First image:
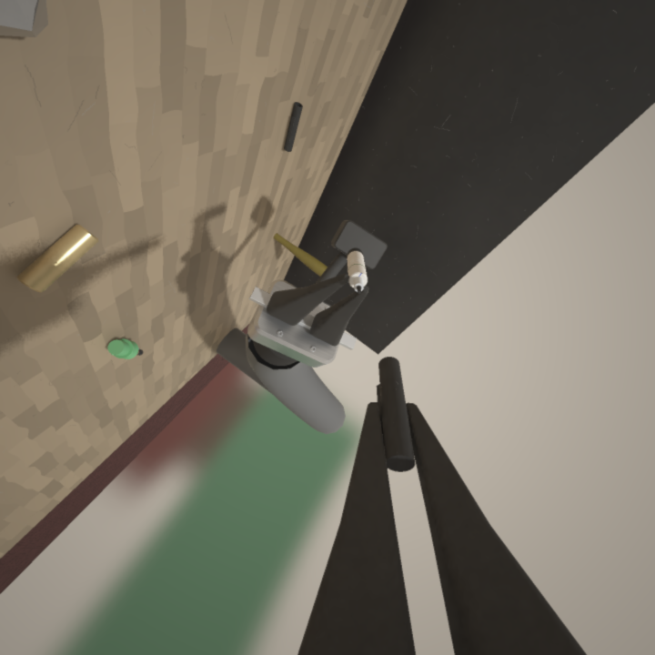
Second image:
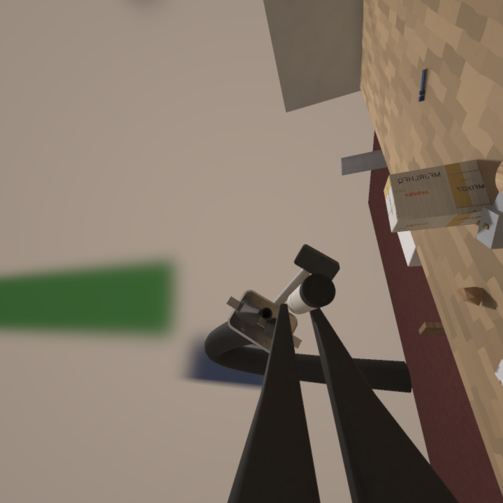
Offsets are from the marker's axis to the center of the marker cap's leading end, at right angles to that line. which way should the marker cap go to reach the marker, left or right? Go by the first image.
left
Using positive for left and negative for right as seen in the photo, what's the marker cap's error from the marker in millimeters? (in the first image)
-9.4 mm
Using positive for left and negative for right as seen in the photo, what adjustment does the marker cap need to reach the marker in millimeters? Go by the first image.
+9.4 mm
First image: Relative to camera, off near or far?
Far
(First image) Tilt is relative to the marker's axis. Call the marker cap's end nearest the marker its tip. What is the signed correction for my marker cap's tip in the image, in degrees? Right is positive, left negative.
-3°
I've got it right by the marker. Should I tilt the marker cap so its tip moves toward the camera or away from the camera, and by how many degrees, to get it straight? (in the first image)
Tip toward the camera, 3°
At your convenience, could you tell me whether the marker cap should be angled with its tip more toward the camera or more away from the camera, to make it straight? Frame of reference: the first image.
Toward
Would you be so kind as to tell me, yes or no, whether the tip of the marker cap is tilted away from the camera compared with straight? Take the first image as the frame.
Yes
